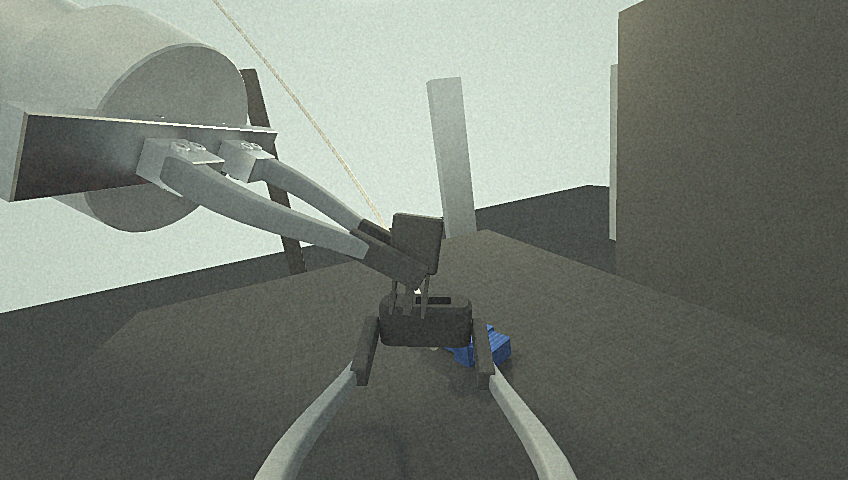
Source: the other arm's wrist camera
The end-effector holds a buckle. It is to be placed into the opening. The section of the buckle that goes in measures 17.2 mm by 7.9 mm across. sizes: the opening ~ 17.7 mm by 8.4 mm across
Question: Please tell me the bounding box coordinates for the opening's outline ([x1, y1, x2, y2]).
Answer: [414, 296, 451, 304]
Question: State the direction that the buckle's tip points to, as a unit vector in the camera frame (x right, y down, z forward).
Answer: [-0.12, 0.98, 0.14]
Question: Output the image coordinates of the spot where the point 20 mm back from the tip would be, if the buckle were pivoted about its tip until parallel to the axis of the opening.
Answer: (405, 270)
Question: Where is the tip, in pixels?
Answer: (407, 313)
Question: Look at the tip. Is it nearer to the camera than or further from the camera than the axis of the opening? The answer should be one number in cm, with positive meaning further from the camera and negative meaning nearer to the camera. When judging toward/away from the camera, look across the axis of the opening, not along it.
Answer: -1.9
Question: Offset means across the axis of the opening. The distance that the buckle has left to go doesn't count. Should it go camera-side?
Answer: No.
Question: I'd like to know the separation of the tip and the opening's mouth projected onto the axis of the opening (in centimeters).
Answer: 0.4
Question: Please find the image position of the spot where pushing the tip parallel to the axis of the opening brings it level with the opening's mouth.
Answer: (407, 320)
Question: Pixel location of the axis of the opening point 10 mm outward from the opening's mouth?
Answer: (433, 281)
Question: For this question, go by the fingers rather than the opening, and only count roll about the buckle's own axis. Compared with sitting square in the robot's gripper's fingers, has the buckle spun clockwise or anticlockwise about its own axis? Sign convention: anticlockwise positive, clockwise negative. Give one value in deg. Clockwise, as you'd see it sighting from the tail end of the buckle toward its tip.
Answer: 0
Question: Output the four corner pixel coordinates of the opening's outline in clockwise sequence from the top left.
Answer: (416, 296), (450, 297), (451, 304), (414, 304)
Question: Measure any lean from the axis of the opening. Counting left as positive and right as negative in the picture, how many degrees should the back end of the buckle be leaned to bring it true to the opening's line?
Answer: 8°
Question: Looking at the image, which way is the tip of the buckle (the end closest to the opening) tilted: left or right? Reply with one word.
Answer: left
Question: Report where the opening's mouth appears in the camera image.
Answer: (433, 300)
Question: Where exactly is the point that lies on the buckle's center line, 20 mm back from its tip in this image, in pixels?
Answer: (412, 268)
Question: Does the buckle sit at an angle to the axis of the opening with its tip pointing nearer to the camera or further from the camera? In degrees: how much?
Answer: 7° nearer
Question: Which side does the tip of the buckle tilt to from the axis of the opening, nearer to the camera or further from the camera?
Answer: nearer
